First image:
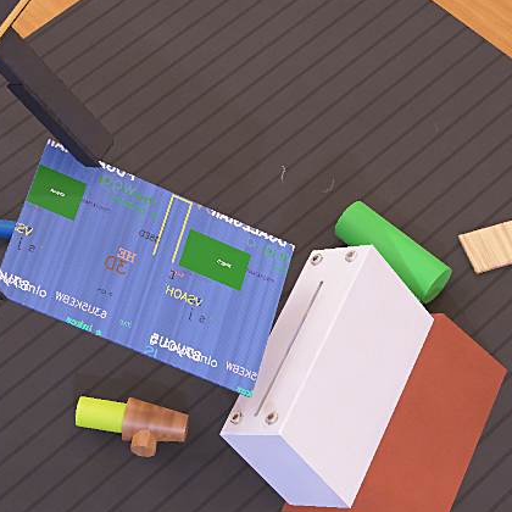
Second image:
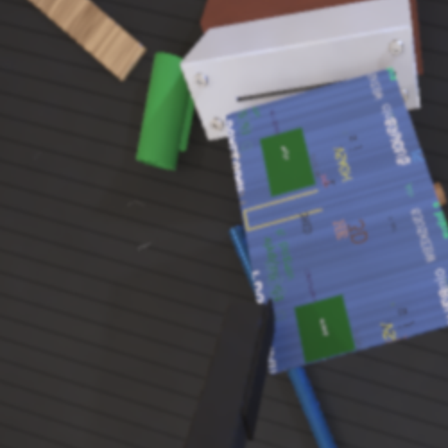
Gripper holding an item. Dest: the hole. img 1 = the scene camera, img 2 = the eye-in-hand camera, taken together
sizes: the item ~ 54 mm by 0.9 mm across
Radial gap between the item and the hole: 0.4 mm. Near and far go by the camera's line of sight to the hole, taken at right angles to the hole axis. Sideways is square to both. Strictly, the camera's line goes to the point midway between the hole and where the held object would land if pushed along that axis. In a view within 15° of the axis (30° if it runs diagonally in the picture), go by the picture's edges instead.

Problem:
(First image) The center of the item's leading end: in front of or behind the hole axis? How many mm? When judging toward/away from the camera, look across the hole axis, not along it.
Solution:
3.3 mm in front
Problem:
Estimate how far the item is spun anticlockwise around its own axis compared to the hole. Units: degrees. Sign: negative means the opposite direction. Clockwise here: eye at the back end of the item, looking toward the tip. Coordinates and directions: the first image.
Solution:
1
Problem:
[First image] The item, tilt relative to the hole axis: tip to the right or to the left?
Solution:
right
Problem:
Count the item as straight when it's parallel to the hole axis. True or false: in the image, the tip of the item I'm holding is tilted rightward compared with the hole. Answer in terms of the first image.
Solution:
True
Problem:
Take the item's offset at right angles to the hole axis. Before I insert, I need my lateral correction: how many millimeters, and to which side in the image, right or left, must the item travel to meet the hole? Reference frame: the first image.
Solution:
1.9 mm, left
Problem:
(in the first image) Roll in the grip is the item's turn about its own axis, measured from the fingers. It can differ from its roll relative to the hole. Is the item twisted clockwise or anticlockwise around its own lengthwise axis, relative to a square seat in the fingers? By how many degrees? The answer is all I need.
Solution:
7° anticlockwise
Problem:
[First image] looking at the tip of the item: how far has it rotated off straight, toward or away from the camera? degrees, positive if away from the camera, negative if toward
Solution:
-17°
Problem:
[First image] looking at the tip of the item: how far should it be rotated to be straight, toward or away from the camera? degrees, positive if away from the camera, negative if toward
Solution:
+17°
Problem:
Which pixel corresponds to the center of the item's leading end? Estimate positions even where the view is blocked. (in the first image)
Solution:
[273, 320]
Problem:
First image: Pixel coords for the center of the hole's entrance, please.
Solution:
[289, 346]
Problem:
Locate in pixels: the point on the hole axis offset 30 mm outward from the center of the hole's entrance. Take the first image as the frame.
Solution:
[235, 288]
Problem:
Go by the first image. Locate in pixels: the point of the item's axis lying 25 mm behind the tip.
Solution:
[201, 290]
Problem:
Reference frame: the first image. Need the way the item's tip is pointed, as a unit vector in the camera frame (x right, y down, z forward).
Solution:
[0.90, 0.38, 0.22]
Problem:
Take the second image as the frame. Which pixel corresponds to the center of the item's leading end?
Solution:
[308, 91]
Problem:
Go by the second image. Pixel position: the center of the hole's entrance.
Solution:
[314, 87]
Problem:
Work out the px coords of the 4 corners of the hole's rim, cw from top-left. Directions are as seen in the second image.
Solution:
[237, 97], [393, 72], [394, 77], [239, 101]
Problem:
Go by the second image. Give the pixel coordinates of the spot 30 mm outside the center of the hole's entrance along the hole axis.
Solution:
[304, 125]
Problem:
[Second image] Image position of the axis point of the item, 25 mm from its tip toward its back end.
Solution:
[324, 155]
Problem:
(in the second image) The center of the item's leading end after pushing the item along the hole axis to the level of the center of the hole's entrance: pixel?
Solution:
[313, 75]
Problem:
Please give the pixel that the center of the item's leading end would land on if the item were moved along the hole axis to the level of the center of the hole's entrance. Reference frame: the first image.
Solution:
[297, 347]
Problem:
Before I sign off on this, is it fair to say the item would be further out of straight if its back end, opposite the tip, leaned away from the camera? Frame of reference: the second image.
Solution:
Yes
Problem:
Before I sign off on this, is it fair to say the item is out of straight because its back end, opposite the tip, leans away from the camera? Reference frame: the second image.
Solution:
Yes
